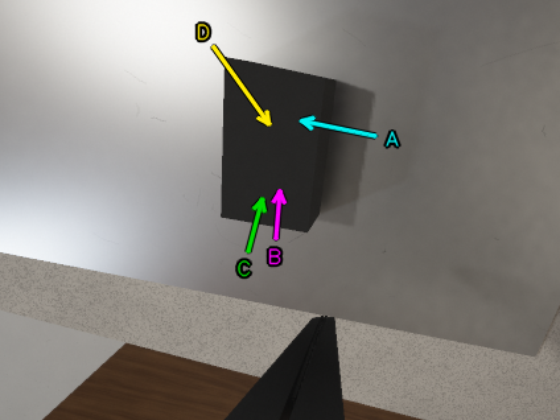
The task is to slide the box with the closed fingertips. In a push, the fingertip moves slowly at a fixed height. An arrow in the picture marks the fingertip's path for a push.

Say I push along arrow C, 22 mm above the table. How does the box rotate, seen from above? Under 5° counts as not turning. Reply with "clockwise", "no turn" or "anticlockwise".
no turn
